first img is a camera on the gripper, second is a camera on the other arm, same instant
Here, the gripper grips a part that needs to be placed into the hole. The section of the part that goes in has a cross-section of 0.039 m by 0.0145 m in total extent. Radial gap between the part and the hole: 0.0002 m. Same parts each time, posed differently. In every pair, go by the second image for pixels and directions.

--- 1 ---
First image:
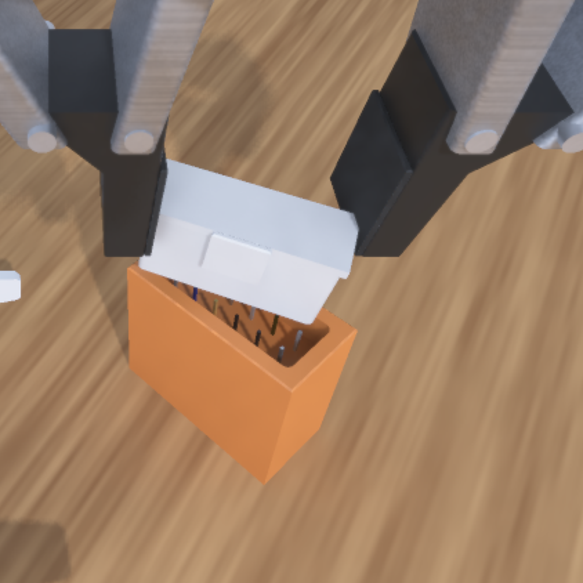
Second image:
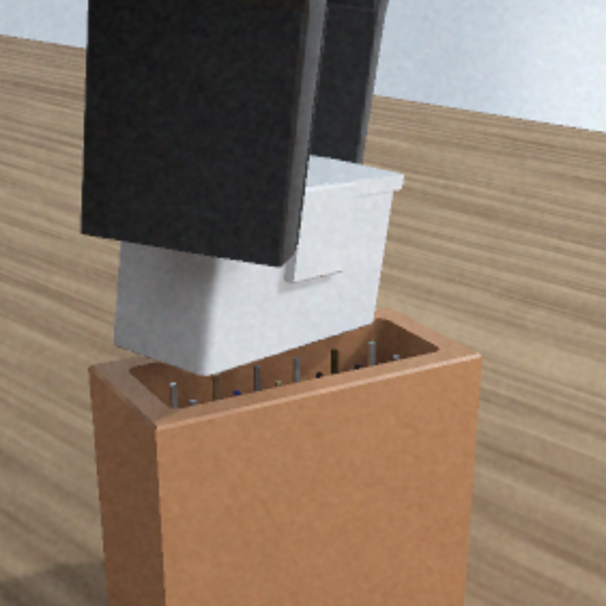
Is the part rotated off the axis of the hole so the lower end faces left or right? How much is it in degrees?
left, 7°
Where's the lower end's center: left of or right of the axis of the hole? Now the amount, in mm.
left, 4.4 mm
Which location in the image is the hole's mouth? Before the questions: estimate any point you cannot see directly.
x=287, y=359
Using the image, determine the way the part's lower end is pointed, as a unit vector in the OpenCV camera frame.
[-0.13, 0.93, 0.35]

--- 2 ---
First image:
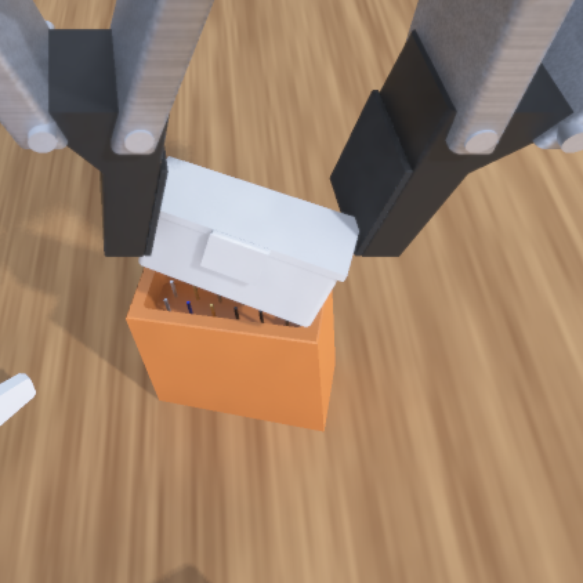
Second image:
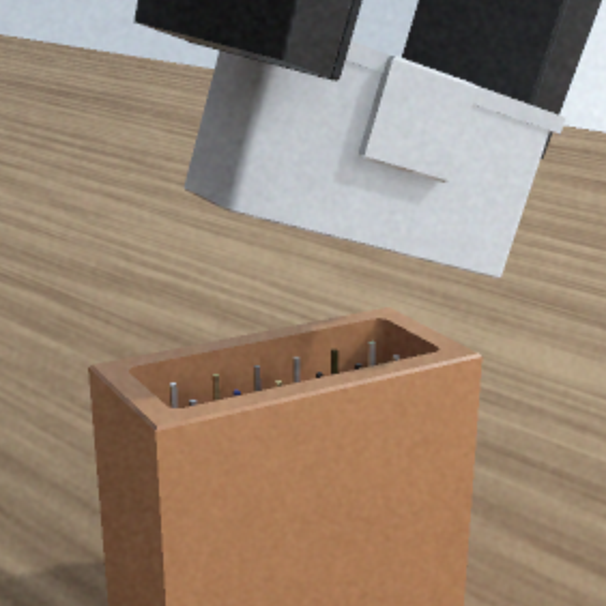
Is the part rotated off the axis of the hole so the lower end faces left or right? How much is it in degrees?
left, 16°
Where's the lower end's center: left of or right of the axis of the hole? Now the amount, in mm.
right, 7.3 mm
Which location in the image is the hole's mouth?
x=287, y=359
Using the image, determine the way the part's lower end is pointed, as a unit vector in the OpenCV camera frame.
[-0.28, 0.93, 0.24]

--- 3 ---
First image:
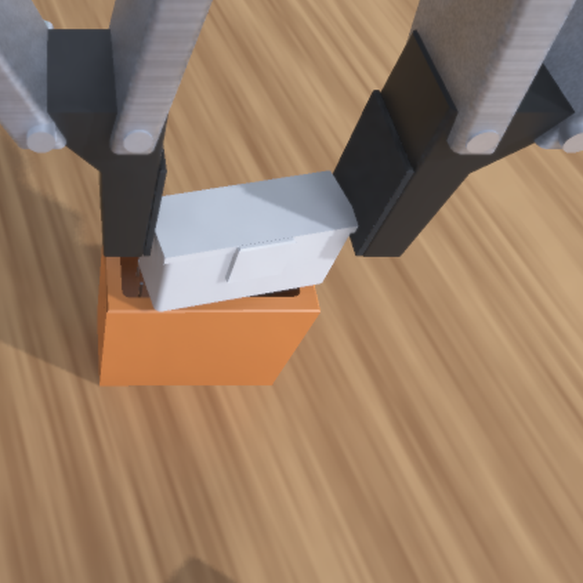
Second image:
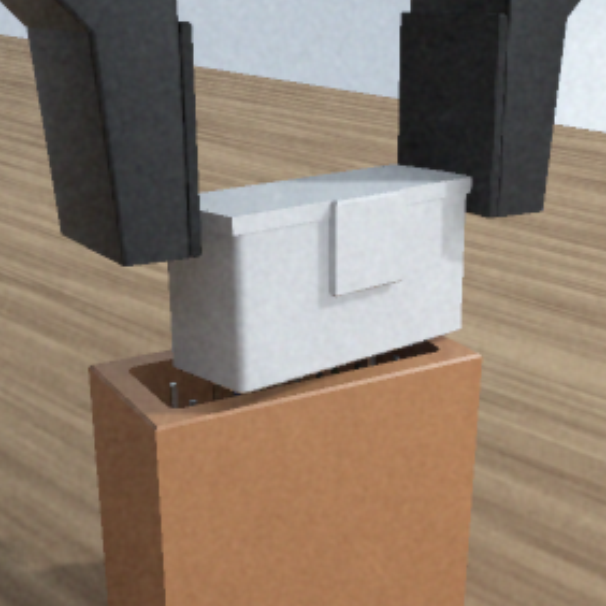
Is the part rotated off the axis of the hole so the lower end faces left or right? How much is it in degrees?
right, 1°
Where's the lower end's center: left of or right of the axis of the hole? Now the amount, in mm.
right, 4.7 mm
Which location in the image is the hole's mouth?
x=287, y=359
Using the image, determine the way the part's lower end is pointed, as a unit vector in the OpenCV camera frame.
[0.01, 0.93, 0.36]

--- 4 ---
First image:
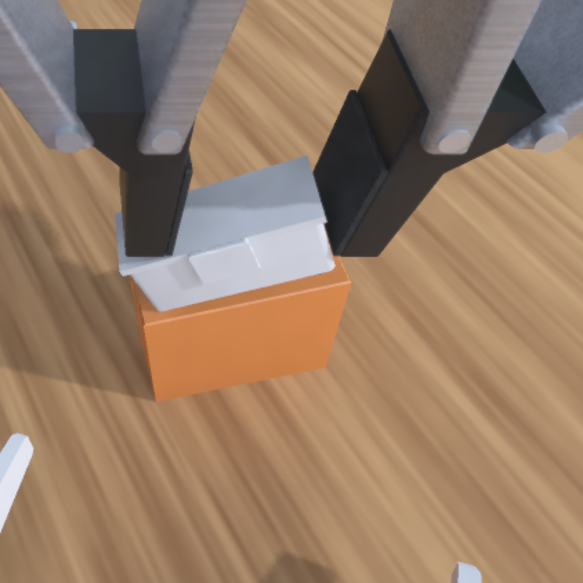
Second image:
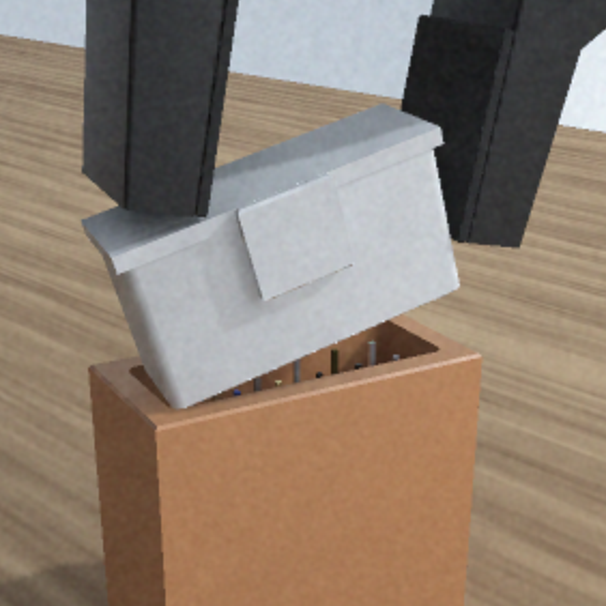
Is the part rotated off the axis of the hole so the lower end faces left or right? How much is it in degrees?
right, 14°
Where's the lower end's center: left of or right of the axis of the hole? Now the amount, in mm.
right, 1.7 mm
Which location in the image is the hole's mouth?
x=287, y=359
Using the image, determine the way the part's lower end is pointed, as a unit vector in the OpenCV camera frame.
[0.24, 0.82, 0.52]
